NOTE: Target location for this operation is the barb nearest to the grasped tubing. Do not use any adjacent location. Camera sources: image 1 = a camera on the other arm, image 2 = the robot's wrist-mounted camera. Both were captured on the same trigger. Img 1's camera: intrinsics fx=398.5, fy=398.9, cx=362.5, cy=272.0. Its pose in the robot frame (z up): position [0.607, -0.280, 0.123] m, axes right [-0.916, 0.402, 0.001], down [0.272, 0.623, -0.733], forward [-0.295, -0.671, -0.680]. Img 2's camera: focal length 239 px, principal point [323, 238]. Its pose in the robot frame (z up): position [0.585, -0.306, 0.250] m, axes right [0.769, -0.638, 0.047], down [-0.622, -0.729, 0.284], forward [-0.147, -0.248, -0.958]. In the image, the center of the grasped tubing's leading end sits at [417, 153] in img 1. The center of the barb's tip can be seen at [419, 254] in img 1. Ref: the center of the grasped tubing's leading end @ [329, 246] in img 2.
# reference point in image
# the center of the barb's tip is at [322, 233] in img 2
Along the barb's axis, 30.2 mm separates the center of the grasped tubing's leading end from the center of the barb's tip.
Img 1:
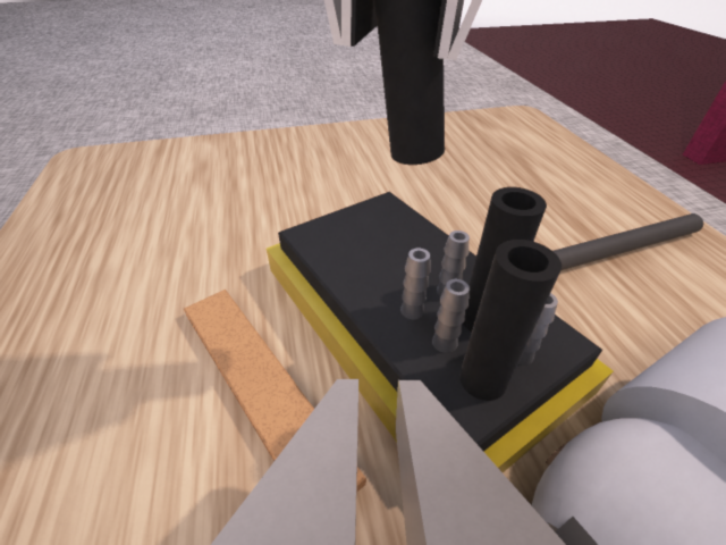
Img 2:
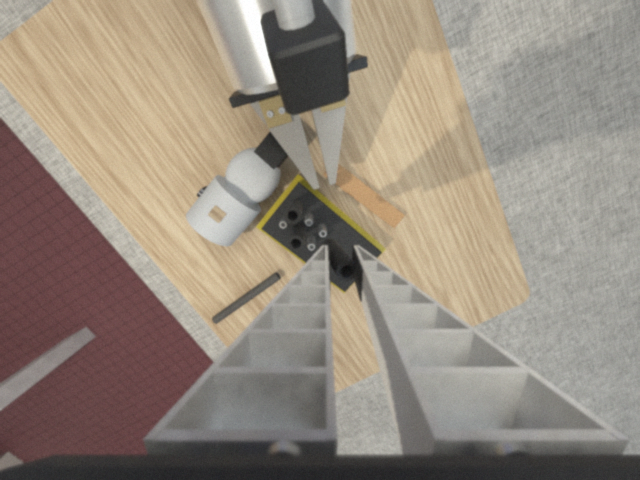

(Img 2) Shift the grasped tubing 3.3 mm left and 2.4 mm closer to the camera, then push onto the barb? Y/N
No. Swing the grasped tubing's rear end 9 degrees left and 2 degrees closer to the camera, pivoting on its leading end. Then make that move, and guide it straight on.
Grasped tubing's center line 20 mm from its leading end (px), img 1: [412, 64]
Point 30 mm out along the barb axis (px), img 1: [431, 159]
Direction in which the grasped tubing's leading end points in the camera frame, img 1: [0.14, 0.76, 0.63]
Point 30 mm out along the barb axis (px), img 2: [324, 244]
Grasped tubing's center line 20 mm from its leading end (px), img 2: [336, 255]
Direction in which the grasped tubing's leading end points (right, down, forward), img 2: [-0.20, -0.29, 0.94]
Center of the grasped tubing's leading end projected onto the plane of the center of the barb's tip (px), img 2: [327, 235]
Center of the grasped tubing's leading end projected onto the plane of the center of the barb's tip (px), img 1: [408, 248]
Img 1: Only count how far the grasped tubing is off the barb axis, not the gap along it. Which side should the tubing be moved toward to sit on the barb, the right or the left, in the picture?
right
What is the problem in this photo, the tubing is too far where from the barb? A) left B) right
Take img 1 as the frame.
A
